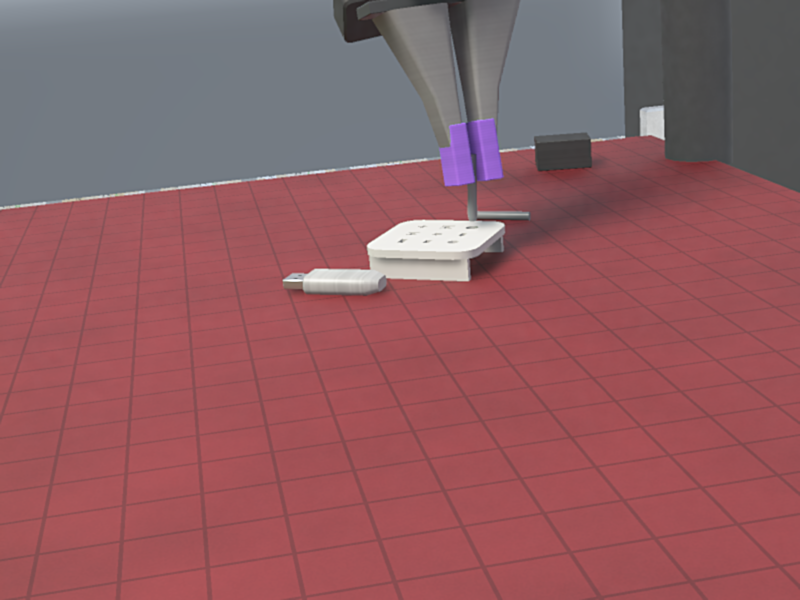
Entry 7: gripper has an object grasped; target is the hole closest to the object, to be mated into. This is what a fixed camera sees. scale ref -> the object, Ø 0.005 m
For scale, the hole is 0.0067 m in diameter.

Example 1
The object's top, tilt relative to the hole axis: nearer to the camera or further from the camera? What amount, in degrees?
further, 3°

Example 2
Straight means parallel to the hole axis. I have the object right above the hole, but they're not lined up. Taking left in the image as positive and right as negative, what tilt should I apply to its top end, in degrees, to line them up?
3°
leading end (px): (472, 220)
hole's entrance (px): (471, 227)
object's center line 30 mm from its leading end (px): (471, 162)
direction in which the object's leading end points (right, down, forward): [0.03, 0.97, 0.24]
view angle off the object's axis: 80°
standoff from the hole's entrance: 4 mm
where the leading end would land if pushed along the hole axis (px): (473, 227)
